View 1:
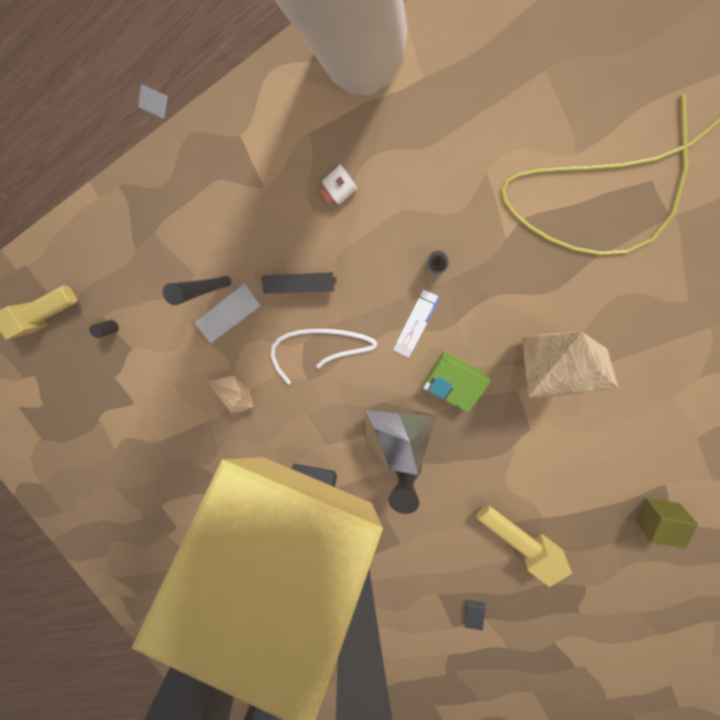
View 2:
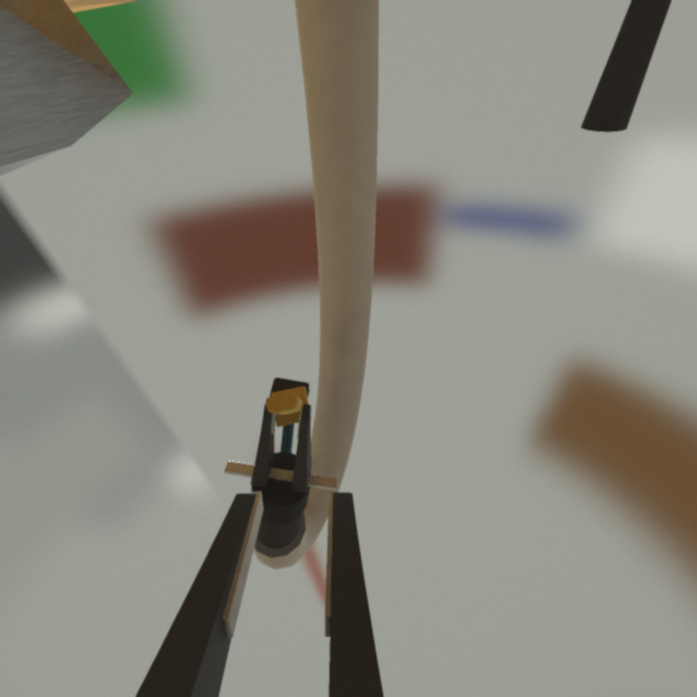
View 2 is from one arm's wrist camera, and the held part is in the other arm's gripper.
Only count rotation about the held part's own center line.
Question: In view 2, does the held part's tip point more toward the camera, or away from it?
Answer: Toward
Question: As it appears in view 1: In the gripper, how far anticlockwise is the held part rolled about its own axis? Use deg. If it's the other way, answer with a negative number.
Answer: -22
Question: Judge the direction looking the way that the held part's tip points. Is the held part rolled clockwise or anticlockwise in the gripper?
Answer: Clockwise
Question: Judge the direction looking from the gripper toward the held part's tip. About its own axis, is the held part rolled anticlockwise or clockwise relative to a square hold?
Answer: Clockwise
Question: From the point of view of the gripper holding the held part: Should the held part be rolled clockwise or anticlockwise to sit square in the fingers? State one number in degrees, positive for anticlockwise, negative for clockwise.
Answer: 22
